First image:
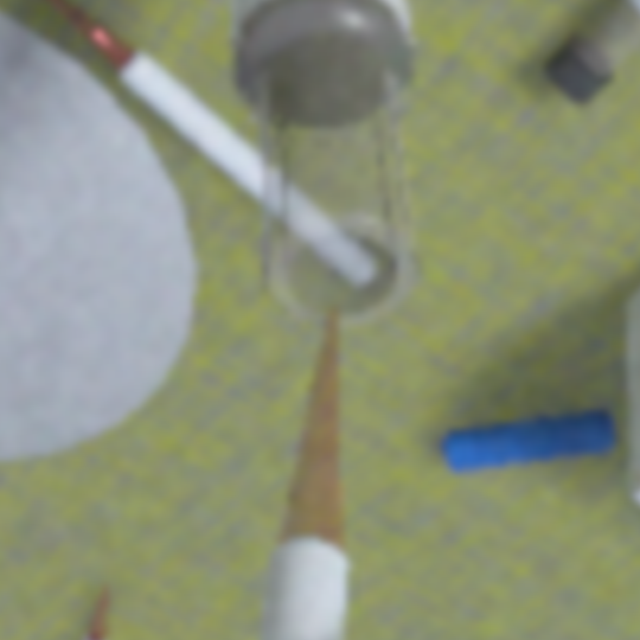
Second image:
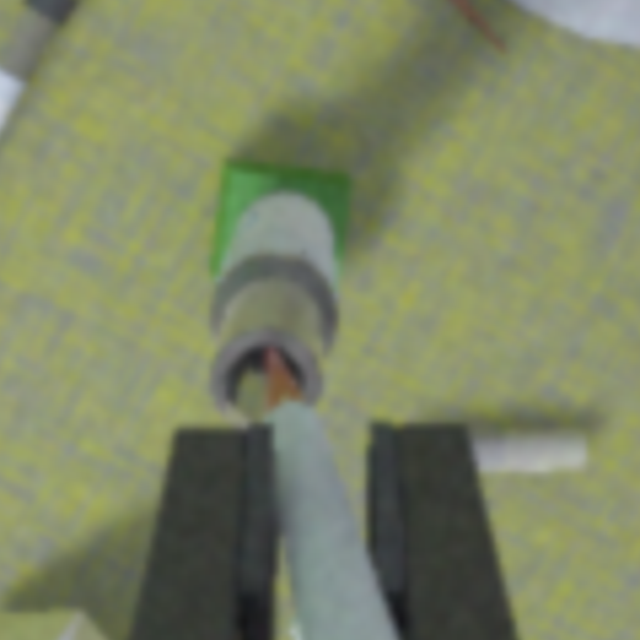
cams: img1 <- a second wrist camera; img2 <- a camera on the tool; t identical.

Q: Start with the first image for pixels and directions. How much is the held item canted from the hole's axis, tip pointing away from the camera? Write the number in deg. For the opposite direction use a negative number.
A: +1
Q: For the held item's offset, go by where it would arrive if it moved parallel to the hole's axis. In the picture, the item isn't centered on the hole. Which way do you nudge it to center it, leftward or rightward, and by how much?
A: Rightward, 1 mm
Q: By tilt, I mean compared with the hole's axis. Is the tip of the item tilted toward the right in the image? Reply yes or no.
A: yes
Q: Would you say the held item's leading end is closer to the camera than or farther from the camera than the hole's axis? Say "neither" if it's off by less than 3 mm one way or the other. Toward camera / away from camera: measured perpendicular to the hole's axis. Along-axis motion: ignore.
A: Farther
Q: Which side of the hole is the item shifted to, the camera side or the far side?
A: The far side, 4 mm.
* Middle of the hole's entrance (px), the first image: (341, 275)
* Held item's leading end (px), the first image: (332, 312)
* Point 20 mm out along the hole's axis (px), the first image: (354, 446)
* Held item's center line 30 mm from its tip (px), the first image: (306, 579)
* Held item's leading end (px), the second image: (270, 350)
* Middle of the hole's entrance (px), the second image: (265, 384)
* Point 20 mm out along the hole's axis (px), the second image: (257, 440)
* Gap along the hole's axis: 0 mm
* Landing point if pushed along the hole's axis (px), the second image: (270, 350)
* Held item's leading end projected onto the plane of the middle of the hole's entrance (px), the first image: (332, 310)
